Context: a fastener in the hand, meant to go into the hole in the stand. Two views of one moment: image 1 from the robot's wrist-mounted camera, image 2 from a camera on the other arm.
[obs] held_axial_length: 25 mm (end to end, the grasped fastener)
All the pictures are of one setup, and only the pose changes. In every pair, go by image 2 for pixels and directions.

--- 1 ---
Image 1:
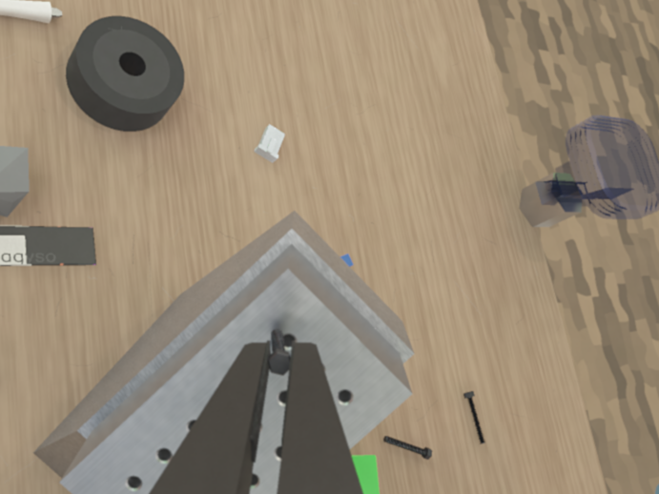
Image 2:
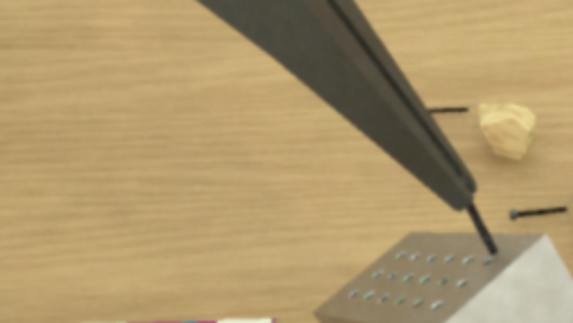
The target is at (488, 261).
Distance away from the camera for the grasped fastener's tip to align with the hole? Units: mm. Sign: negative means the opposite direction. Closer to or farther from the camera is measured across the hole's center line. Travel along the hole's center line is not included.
-2.0

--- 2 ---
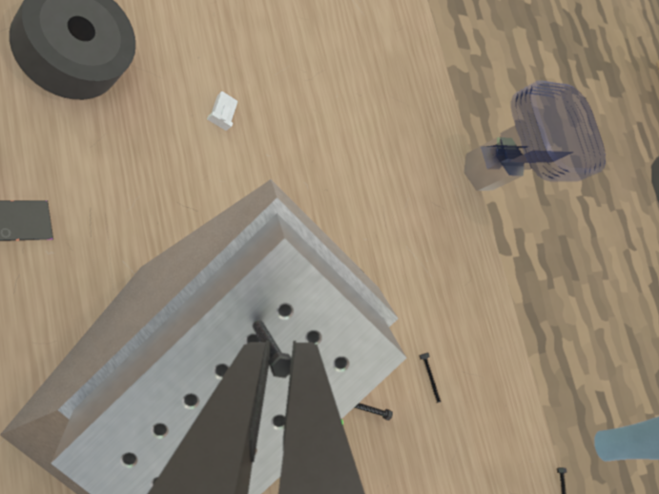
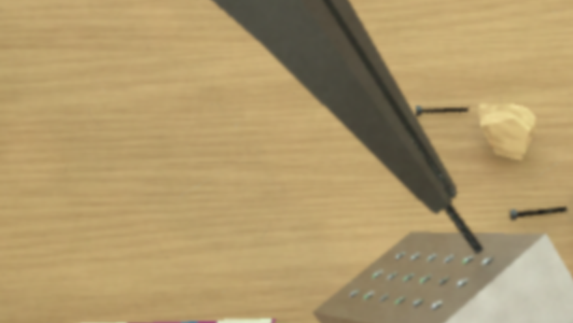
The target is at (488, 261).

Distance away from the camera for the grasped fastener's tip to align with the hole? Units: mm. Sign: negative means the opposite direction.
-7.1

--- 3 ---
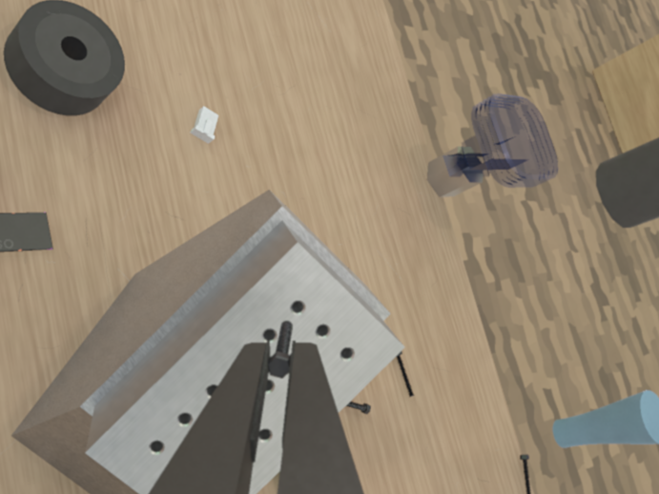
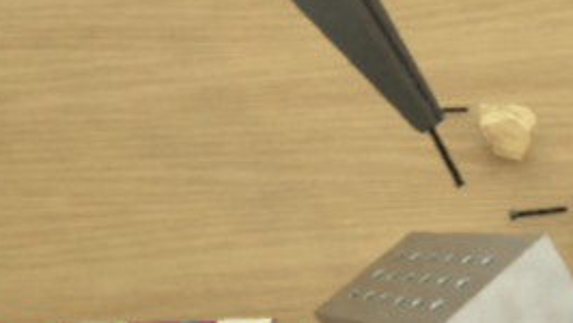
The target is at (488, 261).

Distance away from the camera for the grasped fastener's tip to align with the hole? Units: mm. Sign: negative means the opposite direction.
-5.0

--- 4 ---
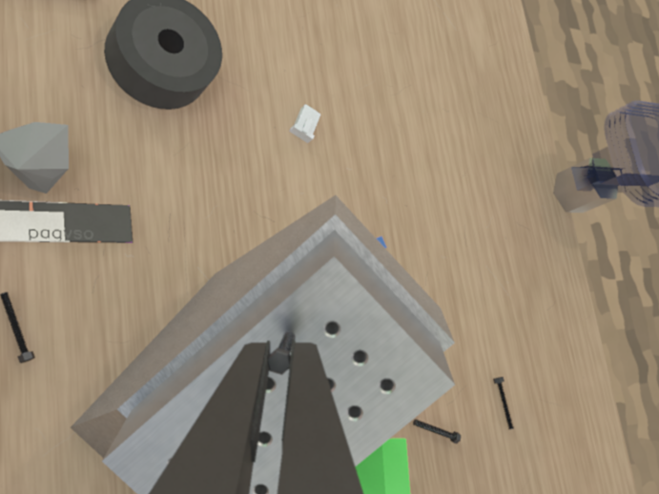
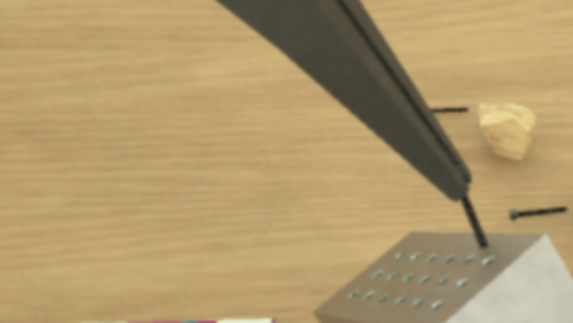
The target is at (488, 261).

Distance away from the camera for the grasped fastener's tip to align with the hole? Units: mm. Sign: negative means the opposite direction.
-10.4

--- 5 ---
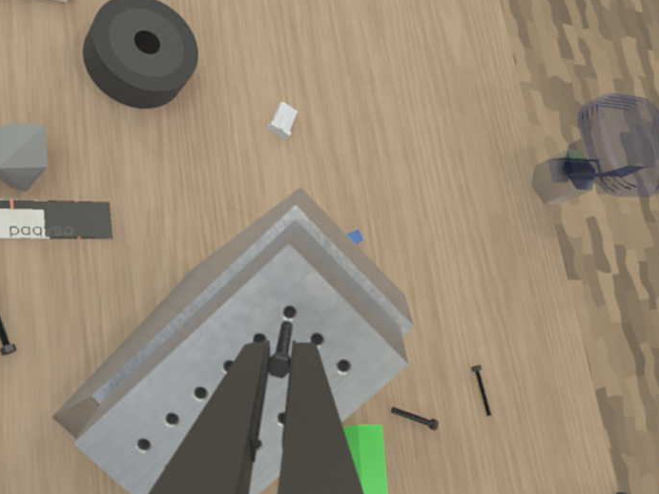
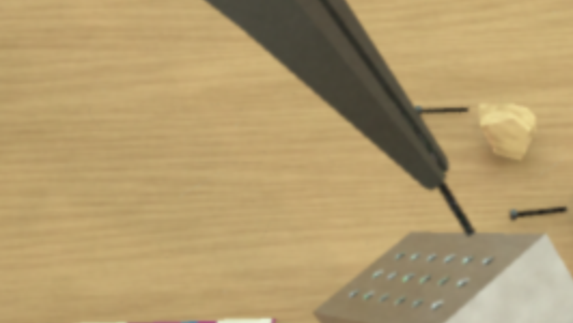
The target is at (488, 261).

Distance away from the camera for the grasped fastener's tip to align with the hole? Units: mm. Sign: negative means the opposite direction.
0.0
